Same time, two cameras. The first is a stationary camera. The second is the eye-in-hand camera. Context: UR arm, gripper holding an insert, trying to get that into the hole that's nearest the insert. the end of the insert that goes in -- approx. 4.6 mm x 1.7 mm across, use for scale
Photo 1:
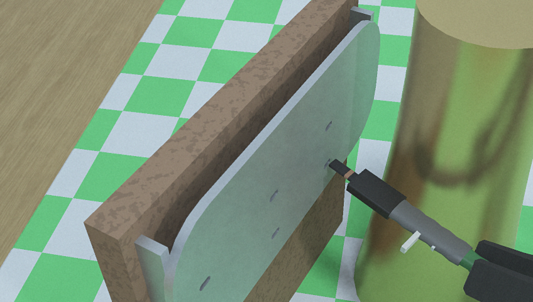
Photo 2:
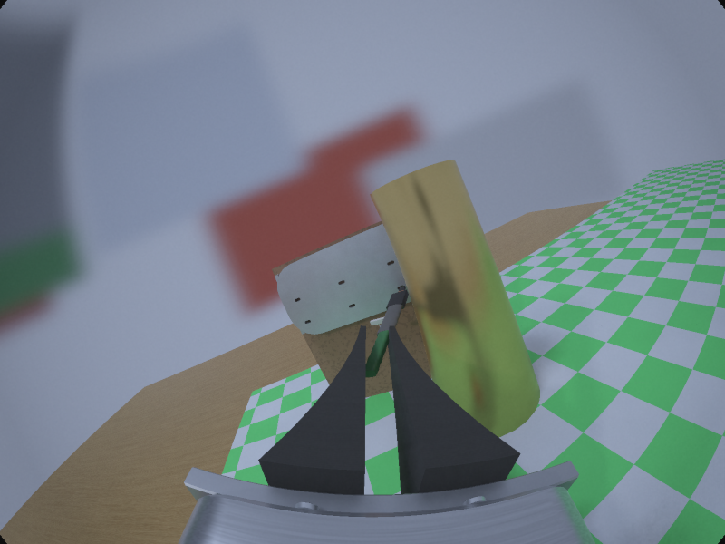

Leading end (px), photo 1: (332, 162)
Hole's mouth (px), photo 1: (327, 163)
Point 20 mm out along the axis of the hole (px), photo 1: (376, 183)
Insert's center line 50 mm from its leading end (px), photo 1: (445, 242)
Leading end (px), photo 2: (402, 287)
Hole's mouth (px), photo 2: (400, 287)
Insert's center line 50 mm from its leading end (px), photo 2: (388, 326)
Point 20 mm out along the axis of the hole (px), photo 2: (400, 295)
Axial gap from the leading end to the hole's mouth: 1 mm
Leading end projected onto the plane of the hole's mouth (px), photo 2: (402, 286)
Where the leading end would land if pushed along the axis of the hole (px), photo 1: (329, 161)

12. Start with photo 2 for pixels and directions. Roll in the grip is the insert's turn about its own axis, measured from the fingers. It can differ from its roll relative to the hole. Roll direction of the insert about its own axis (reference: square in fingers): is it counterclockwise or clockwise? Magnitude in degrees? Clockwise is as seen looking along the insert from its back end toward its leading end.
Can't tell exactly from this view: somewhere between 17 deg counterclockwise and 53 deg counterclockwise. A closer look or another angle would help.

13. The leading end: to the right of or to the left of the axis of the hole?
Right

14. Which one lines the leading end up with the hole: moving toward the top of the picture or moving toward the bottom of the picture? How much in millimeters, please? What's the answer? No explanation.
Down, 1 mm

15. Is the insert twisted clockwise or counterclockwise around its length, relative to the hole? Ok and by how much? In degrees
Hard to tell from this view: somewhere between 21 deg clockwise and 15 deg counterclockwise. I'd look again from closer, or from another side.

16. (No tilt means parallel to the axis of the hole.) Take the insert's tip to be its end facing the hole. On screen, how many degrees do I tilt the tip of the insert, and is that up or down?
11°, down

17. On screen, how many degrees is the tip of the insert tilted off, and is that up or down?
11°, up
